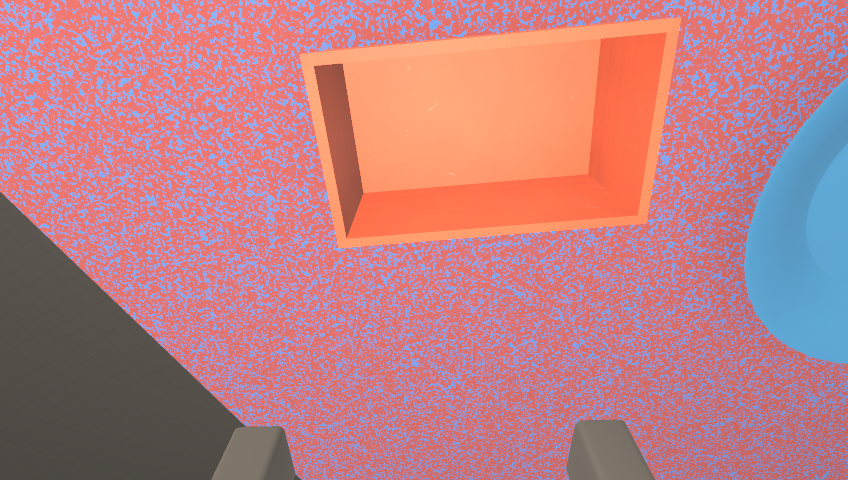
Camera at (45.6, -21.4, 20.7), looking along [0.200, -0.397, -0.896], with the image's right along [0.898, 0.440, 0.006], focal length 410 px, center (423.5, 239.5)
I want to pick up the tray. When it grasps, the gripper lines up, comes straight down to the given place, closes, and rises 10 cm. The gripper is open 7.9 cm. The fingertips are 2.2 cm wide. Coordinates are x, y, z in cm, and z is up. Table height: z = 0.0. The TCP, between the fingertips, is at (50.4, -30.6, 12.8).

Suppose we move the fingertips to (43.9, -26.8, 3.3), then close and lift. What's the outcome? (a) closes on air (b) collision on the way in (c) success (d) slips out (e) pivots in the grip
c

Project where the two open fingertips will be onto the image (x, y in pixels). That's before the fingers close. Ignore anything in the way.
(235, 146) and (422, 142)

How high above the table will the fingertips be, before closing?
3.3 cm

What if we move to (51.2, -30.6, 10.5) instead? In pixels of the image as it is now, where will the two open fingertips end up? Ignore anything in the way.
(334, 395) and (567, 390)

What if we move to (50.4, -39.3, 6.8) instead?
(271, 444) and (429, 441)
